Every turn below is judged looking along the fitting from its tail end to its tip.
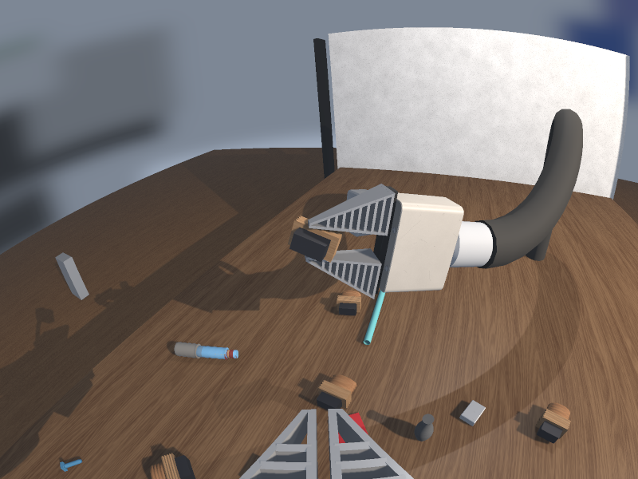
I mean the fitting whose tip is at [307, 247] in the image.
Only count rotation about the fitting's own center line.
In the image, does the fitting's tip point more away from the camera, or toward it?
Toward
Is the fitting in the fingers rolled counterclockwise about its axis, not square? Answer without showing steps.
Yes
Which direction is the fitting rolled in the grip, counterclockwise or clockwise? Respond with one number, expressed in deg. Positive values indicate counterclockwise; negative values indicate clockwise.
11
